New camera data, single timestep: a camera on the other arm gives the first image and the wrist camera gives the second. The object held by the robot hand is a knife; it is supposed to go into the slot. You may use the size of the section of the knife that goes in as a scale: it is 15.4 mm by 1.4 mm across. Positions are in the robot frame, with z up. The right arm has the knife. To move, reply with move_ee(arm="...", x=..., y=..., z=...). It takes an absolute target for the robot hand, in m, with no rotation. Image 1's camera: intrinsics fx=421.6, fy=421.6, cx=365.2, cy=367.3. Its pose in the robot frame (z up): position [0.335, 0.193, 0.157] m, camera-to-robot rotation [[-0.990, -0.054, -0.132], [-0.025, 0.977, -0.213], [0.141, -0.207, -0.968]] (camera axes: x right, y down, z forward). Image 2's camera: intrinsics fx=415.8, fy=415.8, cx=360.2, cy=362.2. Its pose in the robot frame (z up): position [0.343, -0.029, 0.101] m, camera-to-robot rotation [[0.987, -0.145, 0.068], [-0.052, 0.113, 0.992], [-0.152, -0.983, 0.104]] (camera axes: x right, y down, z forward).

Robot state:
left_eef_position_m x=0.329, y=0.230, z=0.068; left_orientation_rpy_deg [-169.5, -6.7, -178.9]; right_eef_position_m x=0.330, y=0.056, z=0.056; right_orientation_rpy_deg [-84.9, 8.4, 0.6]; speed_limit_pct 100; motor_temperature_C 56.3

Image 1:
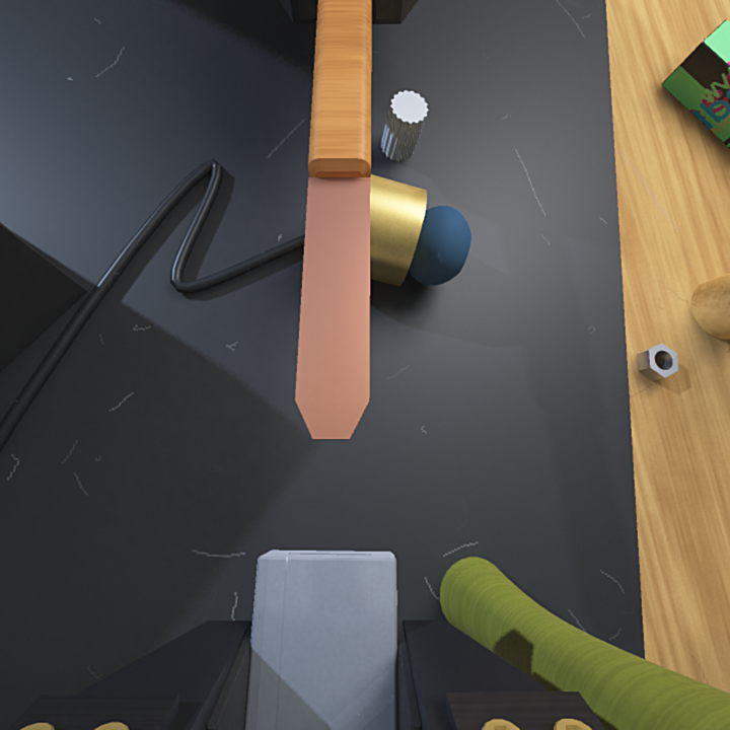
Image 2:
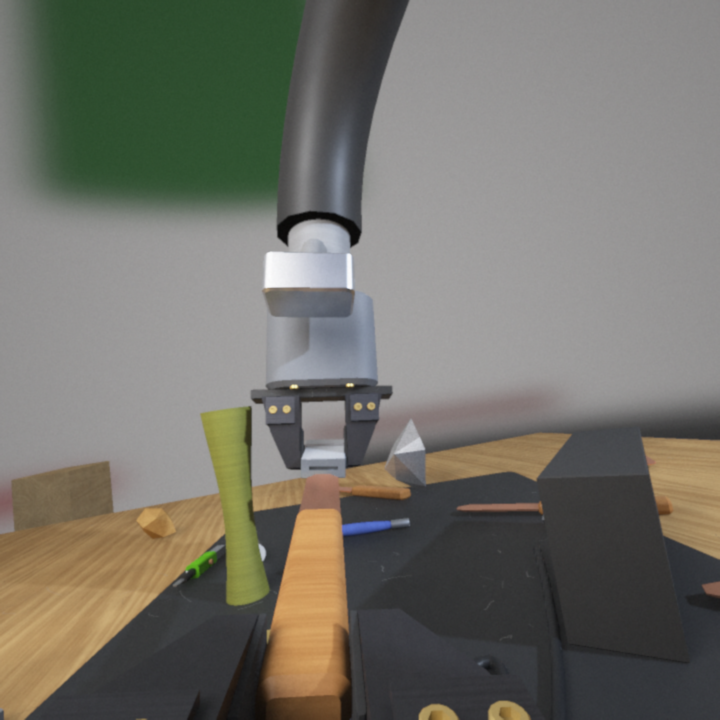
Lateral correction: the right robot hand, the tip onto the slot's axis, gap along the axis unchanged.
move_ee(arm="right", x=0.329, y=0.056, z=0.054)
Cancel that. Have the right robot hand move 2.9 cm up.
move_ee(arm="right", x=0.330, y=0.056, z=0.085)
